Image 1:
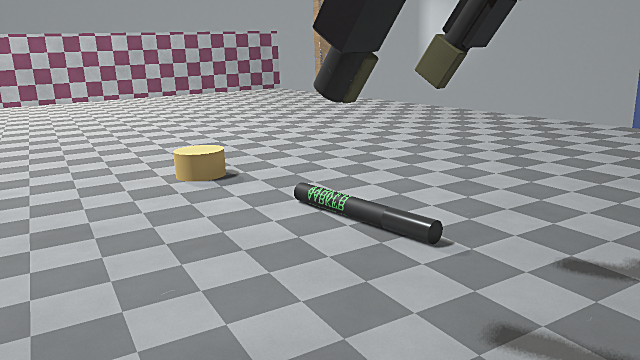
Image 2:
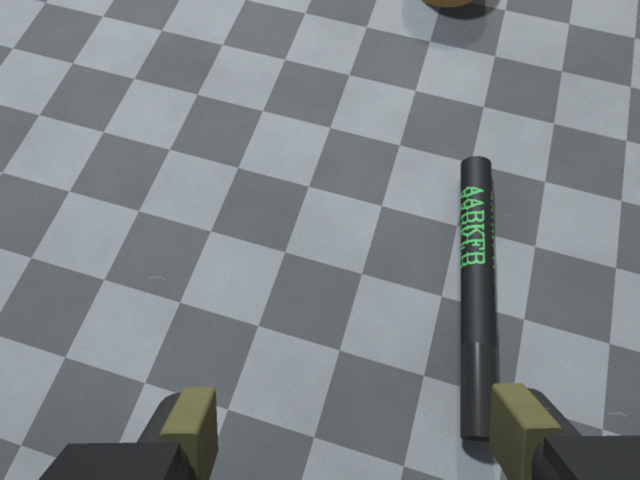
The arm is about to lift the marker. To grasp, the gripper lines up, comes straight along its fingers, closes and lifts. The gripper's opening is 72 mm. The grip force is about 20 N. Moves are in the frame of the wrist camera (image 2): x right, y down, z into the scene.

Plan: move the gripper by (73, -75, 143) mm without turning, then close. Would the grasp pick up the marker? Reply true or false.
true

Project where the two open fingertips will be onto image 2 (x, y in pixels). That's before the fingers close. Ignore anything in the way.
(409, 186) and (547, 185)

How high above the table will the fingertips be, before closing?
10 mm

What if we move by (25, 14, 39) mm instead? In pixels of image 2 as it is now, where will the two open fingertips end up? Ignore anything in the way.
(312, 423) and (527, 420)

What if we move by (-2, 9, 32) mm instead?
(230, 416) and (454, 413)
